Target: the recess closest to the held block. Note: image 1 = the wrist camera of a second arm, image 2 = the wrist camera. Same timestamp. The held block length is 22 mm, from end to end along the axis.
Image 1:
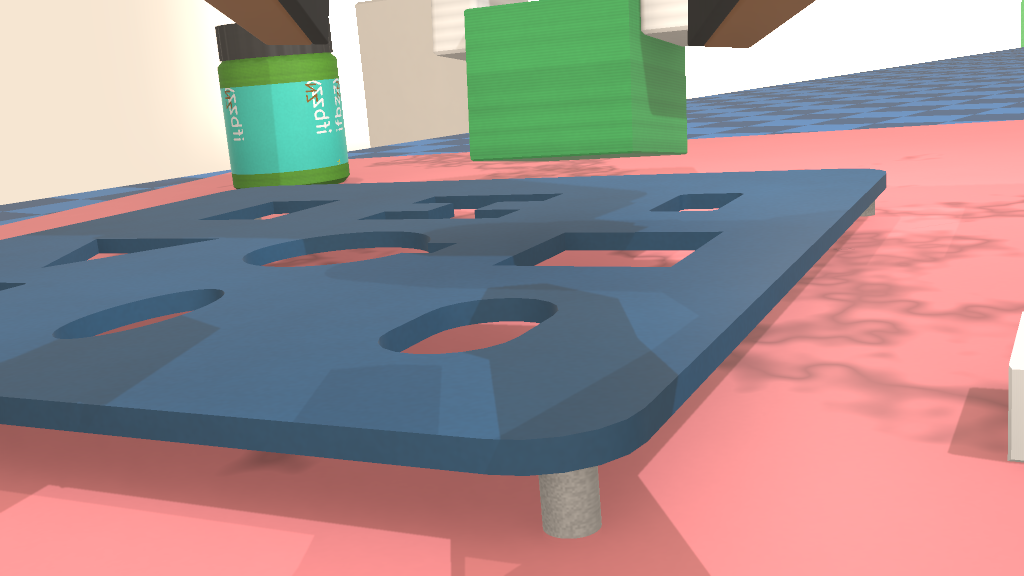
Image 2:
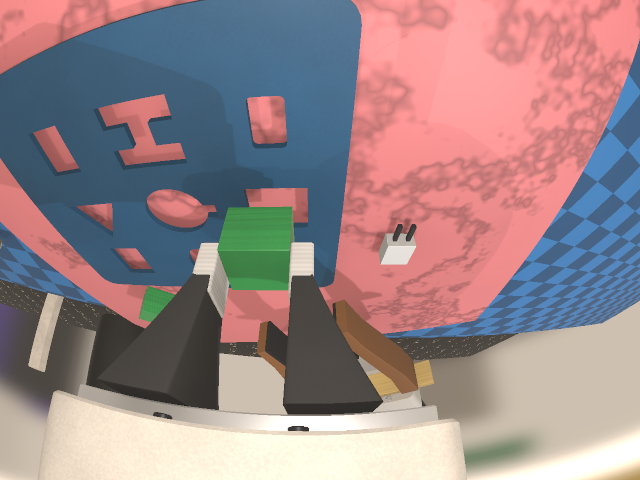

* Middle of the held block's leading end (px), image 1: (582, 157)
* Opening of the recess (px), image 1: (611, 248)
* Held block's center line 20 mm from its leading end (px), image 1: (578, 26)
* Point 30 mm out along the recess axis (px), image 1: (598, 47)
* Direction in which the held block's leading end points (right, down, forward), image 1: [0.04, 0.99, 0.09]
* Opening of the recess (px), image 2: (277, 209)
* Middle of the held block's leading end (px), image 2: (263, 229)
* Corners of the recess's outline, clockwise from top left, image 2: (243, 189), (307, 187), (308, 227), (253, 228)
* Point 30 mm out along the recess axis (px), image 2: (274, 266)
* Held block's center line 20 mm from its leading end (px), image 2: (258, 267)
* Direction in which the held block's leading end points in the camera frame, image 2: [-0.02, -0.74, 0.67]
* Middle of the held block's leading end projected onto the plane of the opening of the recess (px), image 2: (266, 205)
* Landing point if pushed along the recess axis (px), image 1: (588, 244)
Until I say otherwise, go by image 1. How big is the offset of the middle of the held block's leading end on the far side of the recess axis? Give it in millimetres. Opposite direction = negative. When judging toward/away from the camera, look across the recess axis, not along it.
4.8
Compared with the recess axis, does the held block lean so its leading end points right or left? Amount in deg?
Left, 2.0 degrees
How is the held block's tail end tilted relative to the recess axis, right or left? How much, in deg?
Right, 2.0 degrees
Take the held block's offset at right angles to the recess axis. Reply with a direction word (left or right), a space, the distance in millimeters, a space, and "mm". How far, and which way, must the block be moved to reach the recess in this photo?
right 3.5 mm
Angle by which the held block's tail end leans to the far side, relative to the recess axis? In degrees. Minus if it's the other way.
6.7
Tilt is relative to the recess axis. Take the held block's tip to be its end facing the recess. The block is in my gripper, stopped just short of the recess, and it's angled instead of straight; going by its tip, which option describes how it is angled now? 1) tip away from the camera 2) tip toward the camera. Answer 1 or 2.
2
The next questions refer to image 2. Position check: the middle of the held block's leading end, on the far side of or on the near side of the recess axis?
Near side
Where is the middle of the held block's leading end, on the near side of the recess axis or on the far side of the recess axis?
Near side
